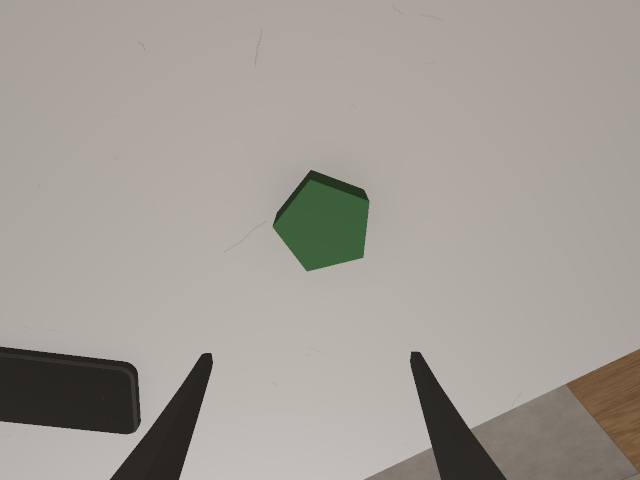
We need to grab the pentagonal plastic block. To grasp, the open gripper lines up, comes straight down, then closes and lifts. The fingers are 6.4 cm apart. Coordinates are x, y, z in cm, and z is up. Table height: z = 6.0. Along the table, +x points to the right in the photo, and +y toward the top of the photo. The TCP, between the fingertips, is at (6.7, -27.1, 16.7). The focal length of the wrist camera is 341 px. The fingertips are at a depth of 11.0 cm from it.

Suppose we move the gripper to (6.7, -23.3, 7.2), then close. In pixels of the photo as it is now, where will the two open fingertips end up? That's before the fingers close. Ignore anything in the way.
(254, 173) and (374, 173)

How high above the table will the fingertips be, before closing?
1.2 cm

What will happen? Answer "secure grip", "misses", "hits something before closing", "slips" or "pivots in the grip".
slips

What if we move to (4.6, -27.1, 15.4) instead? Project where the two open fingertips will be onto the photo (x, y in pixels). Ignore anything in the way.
(164, 330) and (343, 329)

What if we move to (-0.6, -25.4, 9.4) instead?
(102, 226) and (231, 225)

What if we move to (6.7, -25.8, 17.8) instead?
(195, 349) and (424, 347)

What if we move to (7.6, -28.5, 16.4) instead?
(246, 383) and (429, 381)

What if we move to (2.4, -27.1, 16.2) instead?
(89, 346) and (280, 345)

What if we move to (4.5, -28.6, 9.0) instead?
(216, 278) and (333, 277)

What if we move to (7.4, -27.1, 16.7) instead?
(236, 357) and (434, 356)

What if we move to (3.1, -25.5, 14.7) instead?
(122, 283) and (302, 282)
